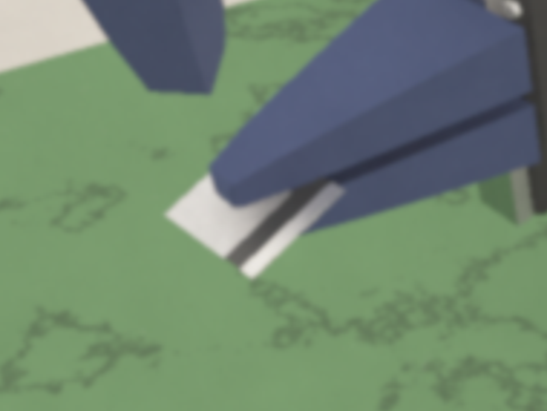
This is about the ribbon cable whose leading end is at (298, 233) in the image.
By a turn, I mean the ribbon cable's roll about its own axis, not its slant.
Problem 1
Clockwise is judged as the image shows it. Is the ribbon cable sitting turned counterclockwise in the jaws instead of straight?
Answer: Yes
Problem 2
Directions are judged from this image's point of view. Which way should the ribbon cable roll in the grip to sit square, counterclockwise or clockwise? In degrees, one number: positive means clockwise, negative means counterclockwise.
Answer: 13
